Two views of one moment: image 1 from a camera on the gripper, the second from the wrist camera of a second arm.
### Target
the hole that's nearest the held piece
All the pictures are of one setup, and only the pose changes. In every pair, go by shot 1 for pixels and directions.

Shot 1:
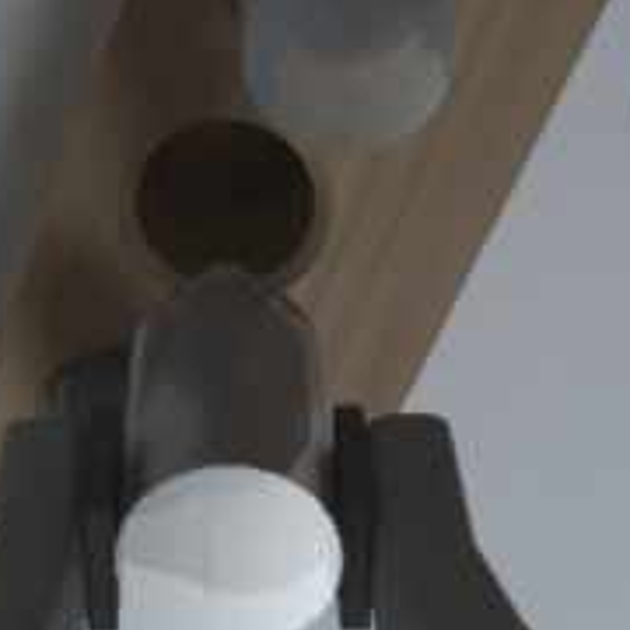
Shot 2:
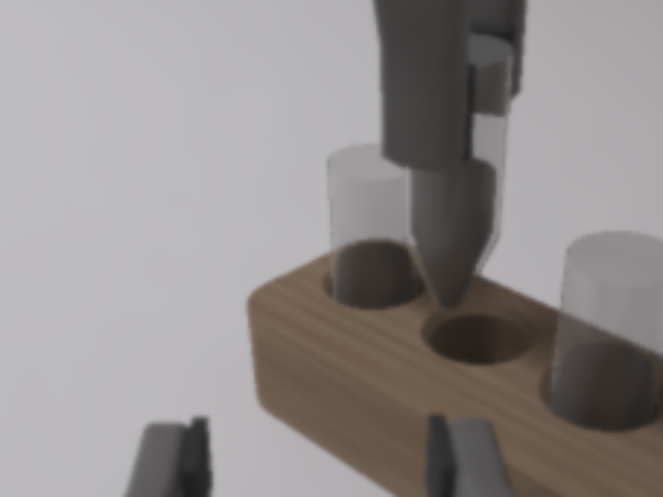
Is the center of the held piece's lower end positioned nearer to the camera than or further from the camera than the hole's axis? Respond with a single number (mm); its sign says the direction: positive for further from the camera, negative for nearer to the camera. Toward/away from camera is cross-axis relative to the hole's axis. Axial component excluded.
6

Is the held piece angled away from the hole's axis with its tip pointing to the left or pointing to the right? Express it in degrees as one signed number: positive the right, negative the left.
0

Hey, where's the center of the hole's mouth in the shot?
(225,210)

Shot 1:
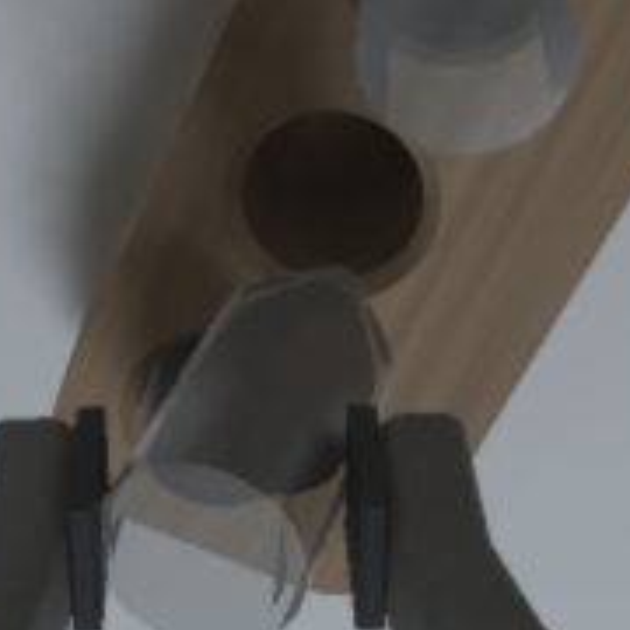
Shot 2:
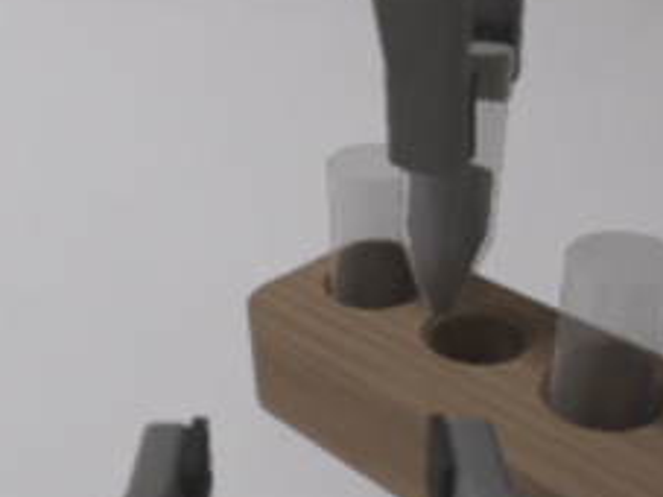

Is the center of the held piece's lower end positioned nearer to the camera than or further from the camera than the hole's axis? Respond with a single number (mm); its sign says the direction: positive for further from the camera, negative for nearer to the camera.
7

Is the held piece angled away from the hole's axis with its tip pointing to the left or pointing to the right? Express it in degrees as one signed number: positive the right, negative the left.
11

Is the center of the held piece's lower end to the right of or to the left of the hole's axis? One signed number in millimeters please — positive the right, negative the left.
1

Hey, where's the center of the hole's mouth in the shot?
(331,204)

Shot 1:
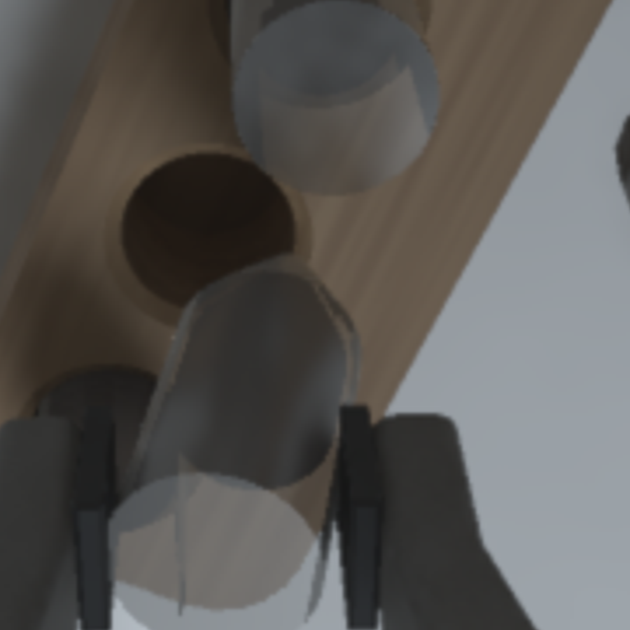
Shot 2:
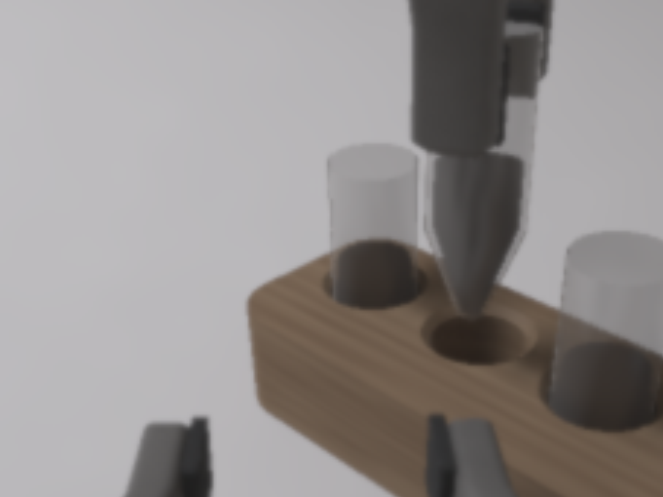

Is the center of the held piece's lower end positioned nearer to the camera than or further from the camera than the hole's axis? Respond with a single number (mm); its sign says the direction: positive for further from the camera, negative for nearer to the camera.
0

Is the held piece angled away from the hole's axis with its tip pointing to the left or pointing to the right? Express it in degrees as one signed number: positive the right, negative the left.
9

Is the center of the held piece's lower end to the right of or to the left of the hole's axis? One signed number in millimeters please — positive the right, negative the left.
8

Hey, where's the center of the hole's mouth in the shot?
(208,240)

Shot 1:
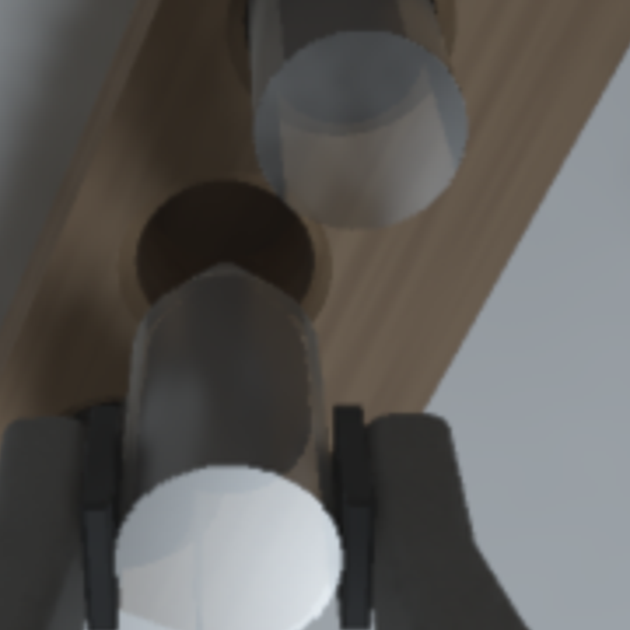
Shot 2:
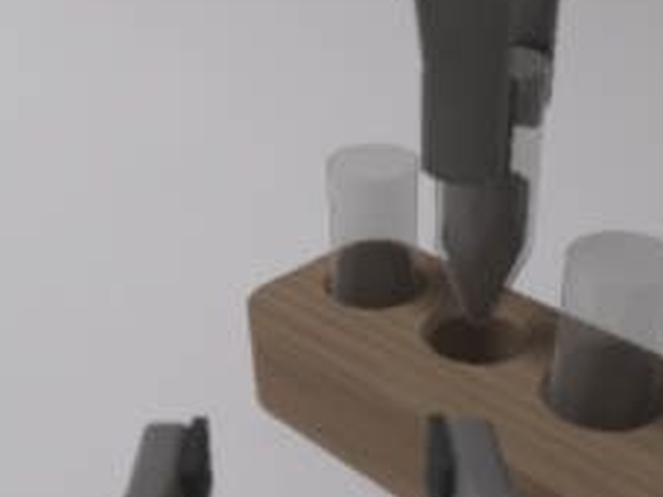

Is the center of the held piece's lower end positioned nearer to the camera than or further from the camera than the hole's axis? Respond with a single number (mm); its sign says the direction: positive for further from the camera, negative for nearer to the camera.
0

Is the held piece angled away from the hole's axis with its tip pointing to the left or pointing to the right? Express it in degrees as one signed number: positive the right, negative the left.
0

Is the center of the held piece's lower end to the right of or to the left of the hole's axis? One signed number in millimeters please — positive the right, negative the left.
0

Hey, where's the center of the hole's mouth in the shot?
(225,270)
